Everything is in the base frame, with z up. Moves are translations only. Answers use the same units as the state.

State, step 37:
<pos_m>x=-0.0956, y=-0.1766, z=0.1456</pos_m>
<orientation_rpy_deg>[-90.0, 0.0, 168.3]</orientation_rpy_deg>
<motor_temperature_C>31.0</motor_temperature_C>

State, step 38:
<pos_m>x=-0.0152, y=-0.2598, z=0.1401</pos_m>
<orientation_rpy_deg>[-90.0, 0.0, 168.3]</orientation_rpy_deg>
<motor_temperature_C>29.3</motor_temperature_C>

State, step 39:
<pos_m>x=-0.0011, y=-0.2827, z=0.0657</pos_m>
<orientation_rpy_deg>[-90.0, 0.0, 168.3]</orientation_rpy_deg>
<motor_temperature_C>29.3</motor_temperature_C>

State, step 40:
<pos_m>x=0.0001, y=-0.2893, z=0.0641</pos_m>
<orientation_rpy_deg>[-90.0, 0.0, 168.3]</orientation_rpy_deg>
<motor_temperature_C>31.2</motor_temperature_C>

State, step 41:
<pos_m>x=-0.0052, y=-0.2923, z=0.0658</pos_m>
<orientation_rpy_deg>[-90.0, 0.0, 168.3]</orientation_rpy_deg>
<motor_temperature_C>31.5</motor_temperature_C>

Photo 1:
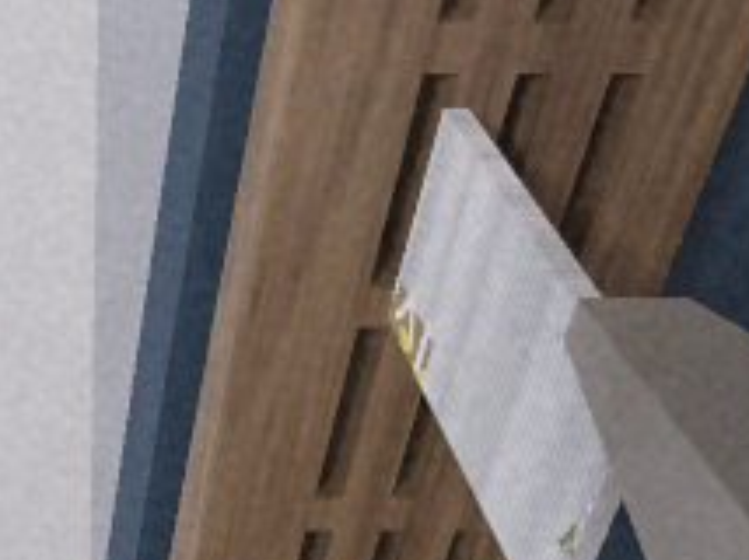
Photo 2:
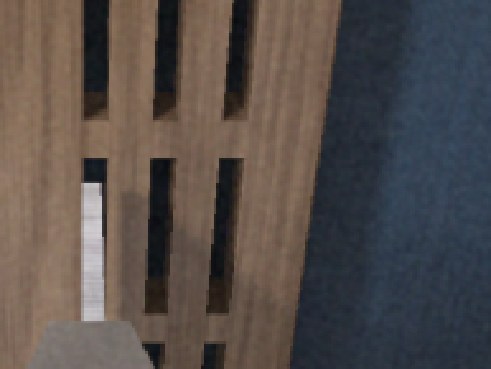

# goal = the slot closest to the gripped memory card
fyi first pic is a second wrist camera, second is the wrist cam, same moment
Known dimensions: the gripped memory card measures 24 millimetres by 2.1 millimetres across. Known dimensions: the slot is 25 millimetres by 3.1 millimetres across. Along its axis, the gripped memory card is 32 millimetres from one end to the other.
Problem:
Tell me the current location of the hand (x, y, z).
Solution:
x=-0.0052, y=-0.2923, z=0.0658
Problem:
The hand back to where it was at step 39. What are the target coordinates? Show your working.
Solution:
Now at x=-0.0052, y=-0.2923, z=0.0658
Move by x=0.0041, y=0.0096, z=-0.0001
x: -0.0052 + 0.0041 = -0.0011
y: -0.2923 + 0.0096 = -0.2827
z: 0.0658 - 0.0001 = 0.0657
Answer: x=-0.0011, y=-0.2827, z=0.0657
